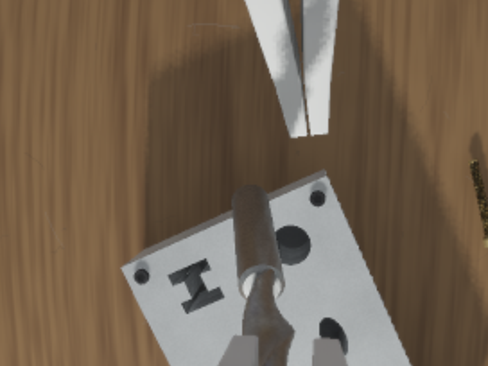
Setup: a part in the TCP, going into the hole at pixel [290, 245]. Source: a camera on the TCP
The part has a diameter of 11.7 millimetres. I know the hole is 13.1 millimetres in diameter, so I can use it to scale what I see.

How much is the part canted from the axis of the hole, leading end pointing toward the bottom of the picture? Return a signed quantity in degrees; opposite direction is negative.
-18

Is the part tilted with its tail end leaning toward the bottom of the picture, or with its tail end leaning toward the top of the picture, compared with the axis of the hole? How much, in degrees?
Down, 18°

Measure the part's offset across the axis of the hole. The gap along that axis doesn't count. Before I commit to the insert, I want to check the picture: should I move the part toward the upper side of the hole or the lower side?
Move it toward the lower side in the picture.

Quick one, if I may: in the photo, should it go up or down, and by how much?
Down, 15.1 mm

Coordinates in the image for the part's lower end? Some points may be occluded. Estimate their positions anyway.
(250, 199)

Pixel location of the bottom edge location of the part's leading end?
(250, 213)

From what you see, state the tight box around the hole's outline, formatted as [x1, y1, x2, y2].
[270, 225, 310, 265]

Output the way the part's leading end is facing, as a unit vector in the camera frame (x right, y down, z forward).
[-0.20, -0.42, 0.88]

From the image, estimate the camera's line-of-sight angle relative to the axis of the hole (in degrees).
11°

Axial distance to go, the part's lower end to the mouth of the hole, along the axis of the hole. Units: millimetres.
Hard to tell from nearly end-on: roughly 0 to 9 mm. A side view would help.

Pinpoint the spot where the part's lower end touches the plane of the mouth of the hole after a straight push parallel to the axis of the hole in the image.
(250, 198)
